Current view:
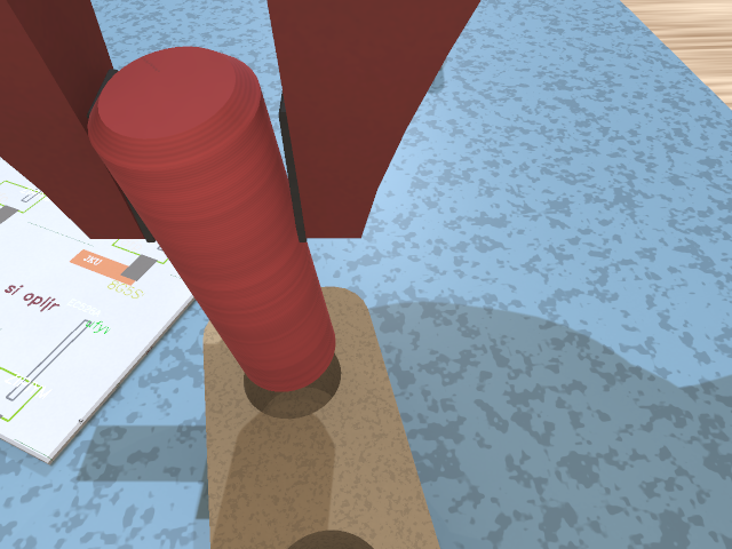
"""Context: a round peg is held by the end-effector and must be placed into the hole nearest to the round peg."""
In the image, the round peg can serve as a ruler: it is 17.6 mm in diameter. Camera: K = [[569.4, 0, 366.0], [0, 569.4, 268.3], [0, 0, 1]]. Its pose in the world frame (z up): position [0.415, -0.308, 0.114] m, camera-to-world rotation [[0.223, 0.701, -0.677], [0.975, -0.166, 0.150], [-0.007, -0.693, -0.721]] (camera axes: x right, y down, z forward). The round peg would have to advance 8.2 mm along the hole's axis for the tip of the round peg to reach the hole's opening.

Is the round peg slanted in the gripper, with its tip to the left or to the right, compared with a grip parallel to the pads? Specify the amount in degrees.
right, 5 deg
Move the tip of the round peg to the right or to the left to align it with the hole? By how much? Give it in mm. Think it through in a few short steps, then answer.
Tip at [289, 350], hole at [292, 374]
Gap along the axis ≈ 8.2 mm
Pushed straight in, it lands at [294, 375]
Its miss has a component of 1.5 px to the right
Scale that way ≈ 5.23 px/mm
Offset = 1.5 / 5.23 = 0.3 mm
Answer: left, 0.3 mm
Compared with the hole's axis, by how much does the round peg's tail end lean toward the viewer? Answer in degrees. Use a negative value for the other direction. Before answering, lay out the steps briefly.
If it were straight, the round peg would be seen about 37° from end-on
It's seen about 29° from end-on
Its tail end leans 37 - 29 = 8° toward the viewer, so its tip points away from the viewer
Answer: 8
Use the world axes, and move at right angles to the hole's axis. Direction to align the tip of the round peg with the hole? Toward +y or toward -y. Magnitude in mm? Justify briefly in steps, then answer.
Move to the right ≈ -0.3 mm, along [-0.01, 1.00, 0.00]
Move away from the viewer ≈ 0.2 mm, along [-1.00, -0.01, 0.00]
y: -0.3 × 1.0 + 0.2 × -0.01 = -0.3 mm
Answer: -y, 0.3 mm
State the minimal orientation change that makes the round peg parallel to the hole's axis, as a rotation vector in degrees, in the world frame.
[-7, -9, 0]
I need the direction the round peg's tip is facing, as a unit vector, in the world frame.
[-0.15, 0.12, -0.98]
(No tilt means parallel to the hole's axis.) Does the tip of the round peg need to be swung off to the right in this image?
No.
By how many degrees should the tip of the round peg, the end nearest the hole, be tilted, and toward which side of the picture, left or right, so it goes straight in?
7° to the left
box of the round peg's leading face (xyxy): [253, 318, 326, 385]
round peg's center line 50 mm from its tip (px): [197, 154]
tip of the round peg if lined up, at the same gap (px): [287, 349]
